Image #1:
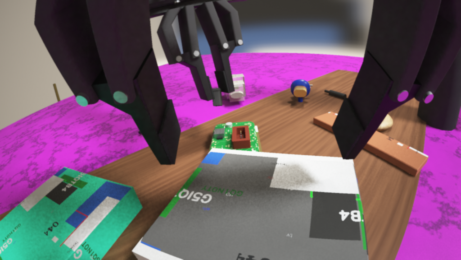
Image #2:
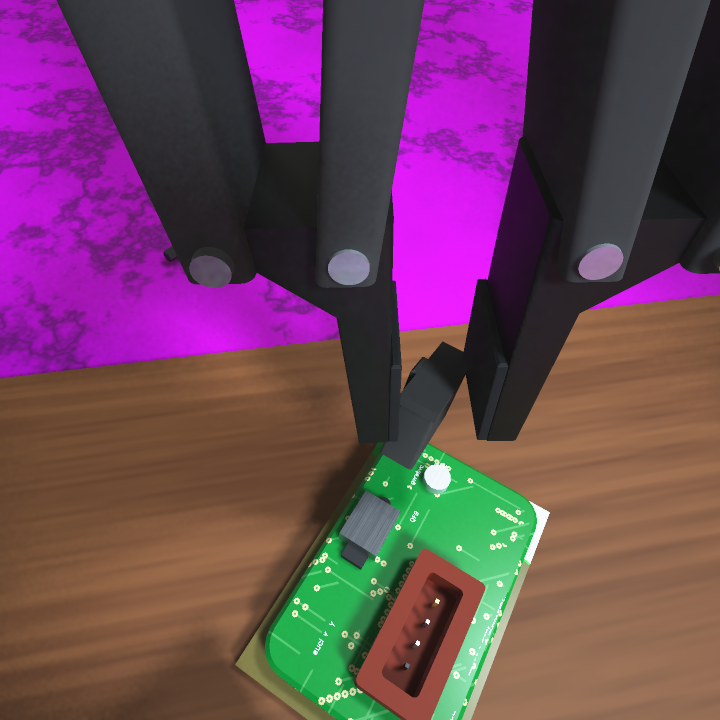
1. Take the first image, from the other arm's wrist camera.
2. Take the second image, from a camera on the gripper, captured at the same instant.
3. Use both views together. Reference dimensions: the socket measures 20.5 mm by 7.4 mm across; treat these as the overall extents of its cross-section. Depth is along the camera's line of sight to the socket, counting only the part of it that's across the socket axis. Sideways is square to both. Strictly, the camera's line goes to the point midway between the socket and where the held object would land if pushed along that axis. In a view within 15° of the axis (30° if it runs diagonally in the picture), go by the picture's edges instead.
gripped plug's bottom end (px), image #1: [218, 106]
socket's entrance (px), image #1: [240, 132]
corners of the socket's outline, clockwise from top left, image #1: [236, 127], [244, 127], [245, 138], [236, 139]
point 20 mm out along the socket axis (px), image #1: [238, 109]
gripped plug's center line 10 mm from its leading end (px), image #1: [217, 95]
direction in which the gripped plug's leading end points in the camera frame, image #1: [0.09, 0.99, 0.08]
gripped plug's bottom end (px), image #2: [414, 432]
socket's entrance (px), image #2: [424, 631]
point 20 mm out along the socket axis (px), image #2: [446, 612]
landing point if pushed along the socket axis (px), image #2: [403, 464]
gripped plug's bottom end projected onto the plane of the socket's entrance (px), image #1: [220, 121]

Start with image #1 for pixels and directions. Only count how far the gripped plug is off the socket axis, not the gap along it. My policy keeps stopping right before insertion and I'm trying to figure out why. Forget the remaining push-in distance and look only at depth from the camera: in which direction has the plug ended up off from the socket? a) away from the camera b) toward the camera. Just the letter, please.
a

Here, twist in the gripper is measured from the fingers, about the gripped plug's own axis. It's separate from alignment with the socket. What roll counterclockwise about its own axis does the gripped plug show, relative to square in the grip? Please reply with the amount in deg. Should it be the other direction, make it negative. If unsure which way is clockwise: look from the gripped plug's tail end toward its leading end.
-28

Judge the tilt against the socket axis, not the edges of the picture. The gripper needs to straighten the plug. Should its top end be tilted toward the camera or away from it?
toward

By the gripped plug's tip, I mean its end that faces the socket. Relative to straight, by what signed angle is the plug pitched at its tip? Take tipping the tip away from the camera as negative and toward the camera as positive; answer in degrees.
+20°

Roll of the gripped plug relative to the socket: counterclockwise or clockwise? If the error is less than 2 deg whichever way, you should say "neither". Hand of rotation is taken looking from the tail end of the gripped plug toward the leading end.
neither
